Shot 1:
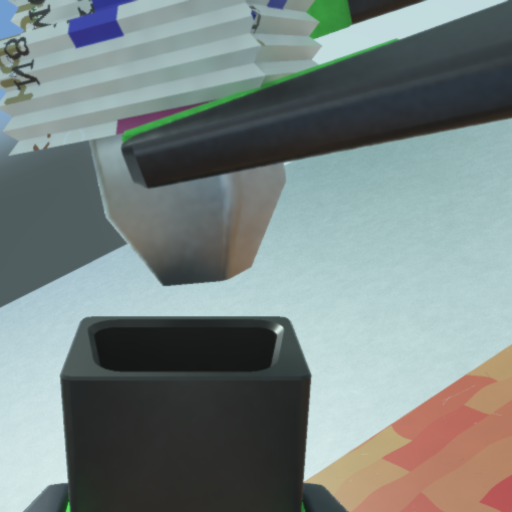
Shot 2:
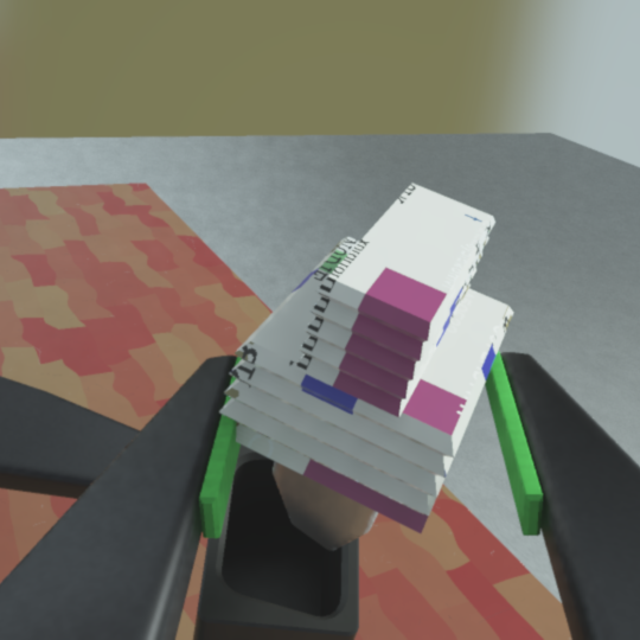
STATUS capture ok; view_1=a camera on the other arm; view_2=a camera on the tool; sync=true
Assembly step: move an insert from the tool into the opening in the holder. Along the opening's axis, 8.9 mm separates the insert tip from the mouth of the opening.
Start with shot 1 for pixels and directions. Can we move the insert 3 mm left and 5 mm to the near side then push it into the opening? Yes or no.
No. Swing the insert's rear end 10.8° right and 4.8° to the near side, pivoting on its tip. Roll it 23.1° counterclockwise, as seen from its rear end. Then make that move, and guide it straight in.
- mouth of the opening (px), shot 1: [185, 343]
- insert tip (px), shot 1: [202, 276]
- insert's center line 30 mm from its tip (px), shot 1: [164, 67]
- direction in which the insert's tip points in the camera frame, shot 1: [0.19, 0.93, 0.31]
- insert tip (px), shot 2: [325, 510]
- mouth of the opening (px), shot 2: [286, 523]
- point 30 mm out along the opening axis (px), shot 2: [314, 407]
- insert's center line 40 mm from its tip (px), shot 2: [398, 303]
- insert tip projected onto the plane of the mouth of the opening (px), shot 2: [316, 541]
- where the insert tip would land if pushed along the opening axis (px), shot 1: [202, 331]
